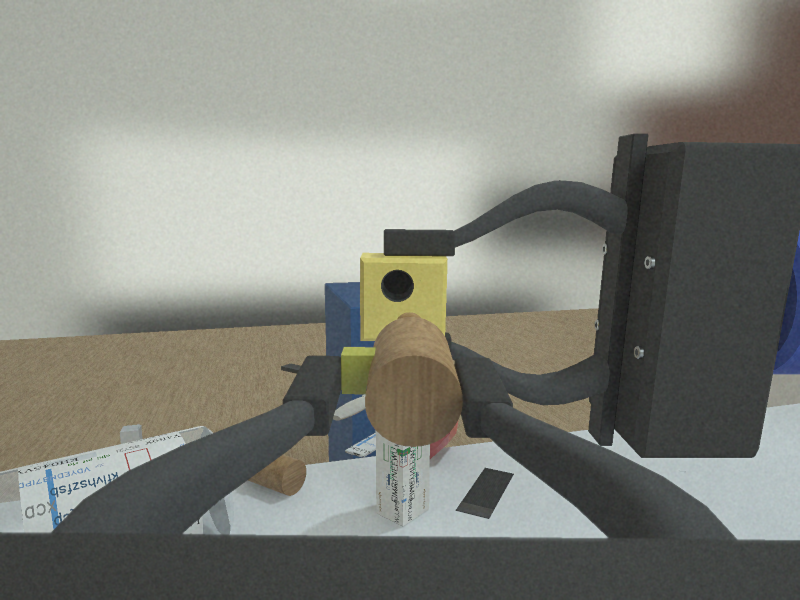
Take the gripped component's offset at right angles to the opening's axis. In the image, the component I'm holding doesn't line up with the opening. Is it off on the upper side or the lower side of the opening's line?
lower
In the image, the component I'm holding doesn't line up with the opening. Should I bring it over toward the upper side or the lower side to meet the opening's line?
upper
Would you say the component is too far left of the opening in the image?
No
